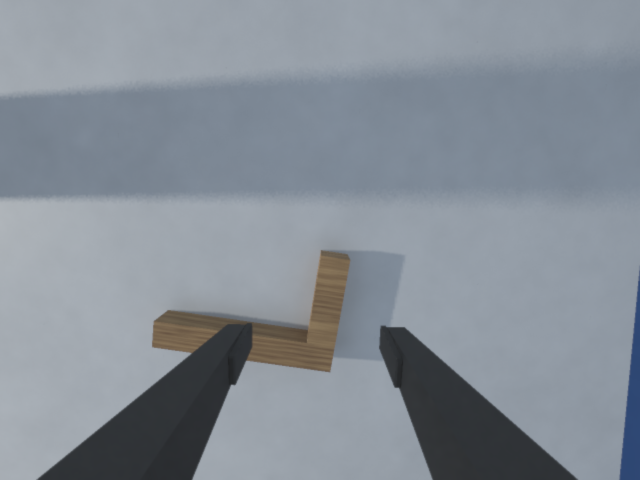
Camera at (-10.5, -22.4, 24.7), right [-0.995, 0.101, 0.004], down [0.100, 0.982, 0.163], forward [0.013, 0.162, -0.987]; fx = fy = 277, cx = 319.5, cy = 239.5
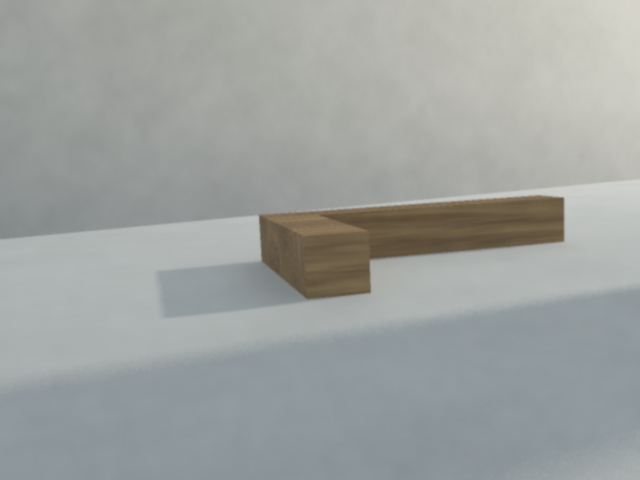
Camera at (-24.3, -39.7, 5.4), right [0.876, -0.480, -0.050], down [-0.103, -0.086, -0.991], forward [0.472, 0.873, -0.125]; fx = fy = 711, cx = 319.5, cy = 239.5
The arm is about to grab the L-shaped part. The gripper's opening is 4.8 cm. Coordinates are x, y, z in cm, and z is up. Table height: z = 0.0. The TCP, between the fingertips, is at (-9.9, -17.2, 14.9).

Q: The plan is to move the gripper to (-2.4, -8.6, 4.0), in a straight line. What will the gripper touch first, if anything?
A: Nothing

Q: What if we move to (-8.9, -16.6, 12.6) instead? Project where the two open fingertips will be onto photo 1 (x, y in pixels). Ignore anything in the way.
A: (245, 322) and (348, 324)

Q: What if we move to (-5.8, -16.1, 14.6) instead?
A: (156, 365) and (277, 367)
